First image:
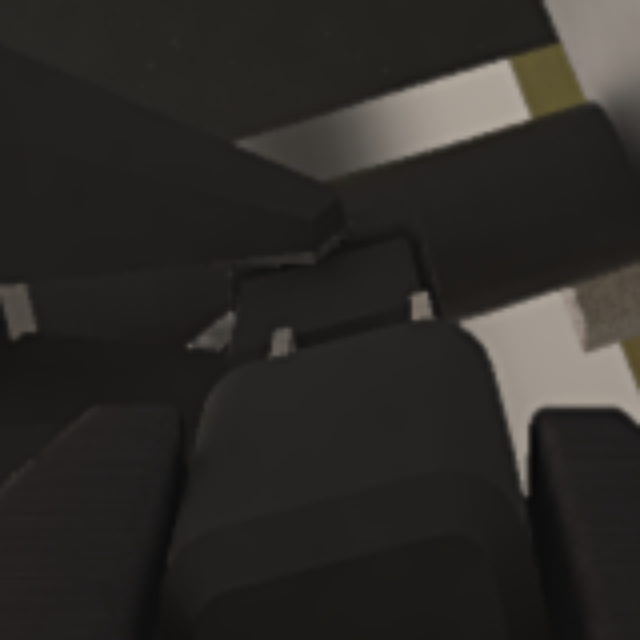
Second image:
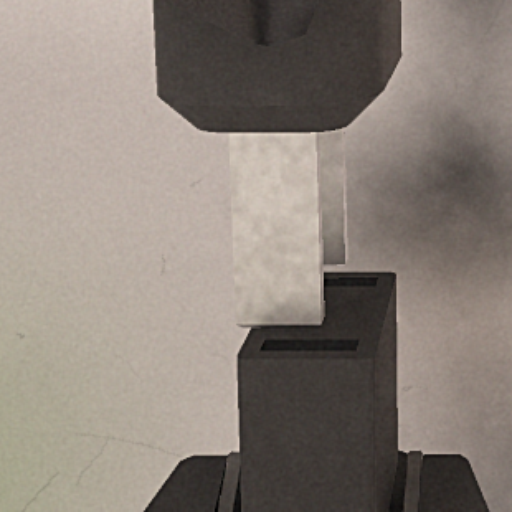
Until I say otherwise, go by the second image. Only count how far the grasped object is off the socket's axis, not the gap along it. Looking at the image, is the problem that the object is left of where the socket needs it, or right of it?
It's left of it.
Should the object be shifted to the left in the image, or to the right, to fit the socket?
It should be shifted to the right.
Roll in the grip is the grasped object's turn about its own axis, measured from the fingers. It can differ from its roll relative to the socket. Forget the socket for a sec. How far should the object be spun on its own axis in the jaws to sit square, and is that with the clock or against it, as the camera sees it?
14.5 degrees with the clock
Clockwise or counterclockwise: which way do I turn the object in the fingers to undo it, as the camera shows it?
clockwise
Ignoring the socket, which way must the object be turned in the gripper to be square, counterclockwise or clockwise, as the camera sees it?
It must be turned clockwise in the gripper.
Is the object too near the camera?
No
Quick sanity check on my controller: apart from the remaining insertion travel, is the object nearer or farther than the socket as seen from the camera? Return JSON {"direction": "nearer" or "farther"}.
{"direction": "farther"}
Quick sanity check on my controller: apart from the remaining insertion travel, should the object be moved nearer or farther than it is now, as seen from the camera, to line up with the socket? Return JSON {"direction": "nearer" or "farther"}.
{"direction": "nearer"}
